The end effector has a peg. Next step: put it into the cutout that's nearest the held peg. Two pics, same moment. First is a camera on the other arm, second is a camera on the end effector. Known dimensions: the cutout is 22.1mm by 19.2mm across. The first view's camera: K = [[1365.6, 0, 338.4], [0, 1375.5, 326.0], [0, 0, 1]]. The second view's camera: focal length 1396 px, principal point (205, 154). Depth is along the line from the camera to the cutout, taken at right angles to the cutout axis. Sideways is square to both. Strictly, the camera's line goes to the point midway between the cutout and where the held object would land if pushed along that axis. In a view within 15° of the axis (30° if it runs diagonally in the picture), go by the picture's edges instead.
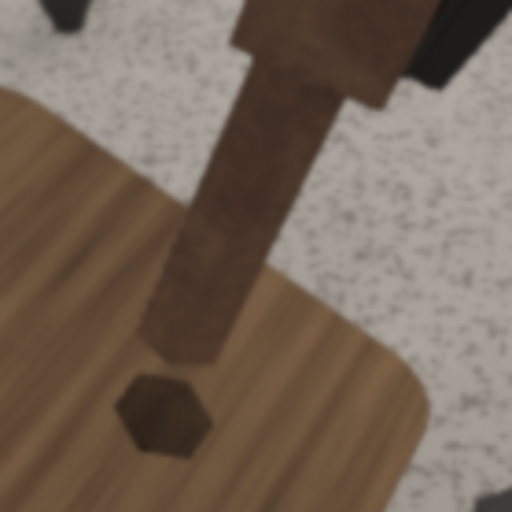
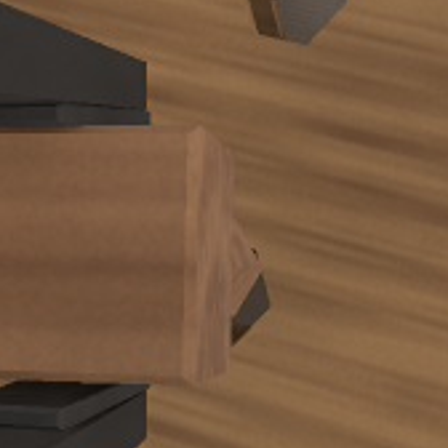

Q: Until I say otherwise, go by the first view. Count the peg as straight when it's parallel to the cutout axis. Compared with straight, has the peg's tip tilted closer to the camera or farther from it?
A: Closer to the camera.

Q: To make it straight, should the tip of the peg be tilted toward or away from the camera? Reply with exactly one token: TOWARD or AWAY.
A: AWAY

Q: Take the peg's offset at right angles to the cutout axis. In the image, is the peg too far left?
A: Yes

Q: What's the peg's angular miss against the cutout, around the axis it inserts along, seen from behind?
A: 14 degrees counterclockwise

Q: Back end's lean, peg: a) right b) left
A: b

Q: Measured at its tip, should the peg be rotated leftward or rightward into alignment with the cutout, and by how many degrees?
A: Leftward, 5°

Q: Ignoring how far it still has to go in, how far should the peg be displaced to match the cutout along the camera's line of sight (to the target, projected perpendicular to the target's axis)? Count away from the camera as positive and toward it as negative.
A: -3.3 mm

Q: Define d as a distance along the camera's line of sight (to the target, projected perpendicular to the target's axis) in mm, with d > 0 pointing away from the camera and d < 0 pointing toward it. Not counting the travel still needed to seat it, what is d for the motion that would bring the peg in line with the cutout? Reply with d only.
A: -3.3
